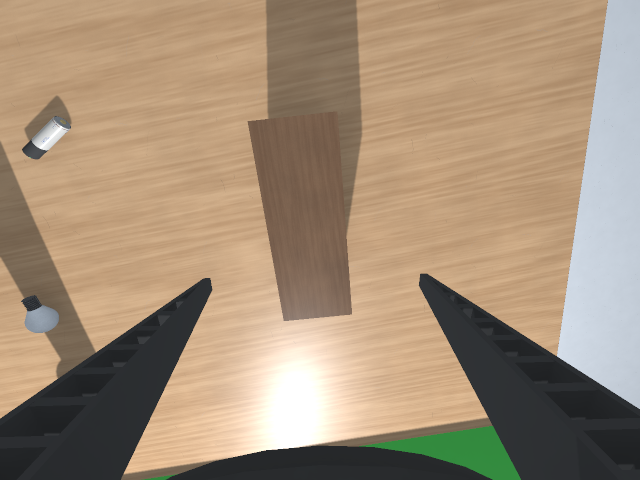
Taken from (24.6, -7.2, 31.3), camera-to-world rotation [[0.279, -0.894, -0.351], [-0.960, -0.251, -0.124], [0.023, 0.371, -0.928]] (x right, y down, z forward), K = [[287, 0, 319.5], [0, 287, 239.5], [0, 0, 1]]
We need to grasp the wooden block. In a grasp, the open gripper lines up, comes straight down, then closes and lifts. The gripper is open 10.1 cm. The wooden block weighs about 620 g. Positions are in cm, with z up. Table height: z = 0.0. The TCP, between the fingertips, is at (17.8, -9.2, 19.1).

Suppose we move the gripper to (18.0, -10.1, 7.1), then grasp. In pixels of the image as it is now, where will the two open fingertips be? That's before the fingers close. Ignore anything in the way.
(267, 213) and (382, 211)

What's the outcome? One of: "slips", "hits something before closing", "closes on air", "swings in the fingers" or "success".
success

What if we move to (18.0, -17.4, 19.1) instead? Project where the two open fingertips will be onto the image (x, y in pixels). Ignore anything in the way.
(371, 317) and (564, 312)

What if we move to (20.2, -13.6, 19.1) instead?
(311, 263) and (522, 258)

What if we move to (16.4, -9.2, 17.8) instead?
(215, 293) and (401, 289)

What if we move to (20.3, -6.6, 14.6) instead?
(198, 198) and (369, 195)

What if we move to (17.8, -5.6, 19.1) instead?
(132, 265) and (348, 261)

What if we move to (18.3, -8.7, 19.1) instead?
(201, 271) and (413, 267)

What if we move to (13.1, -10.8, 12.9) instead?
(251, 298) and (385, 295)

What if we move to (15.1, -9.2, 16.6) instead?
(218, 299) and (387, 296)
